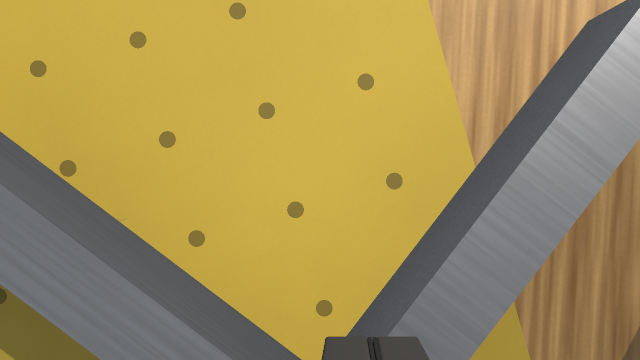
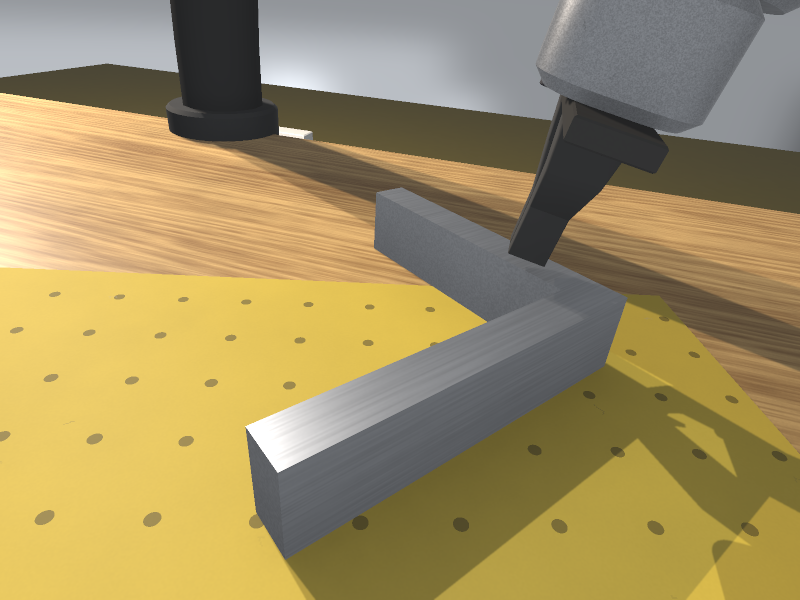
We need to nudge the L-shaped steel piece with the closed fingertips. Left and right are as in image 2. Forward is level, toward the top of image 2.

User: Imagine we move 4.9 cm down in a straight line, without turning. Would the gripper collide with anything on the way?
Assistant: Yes.
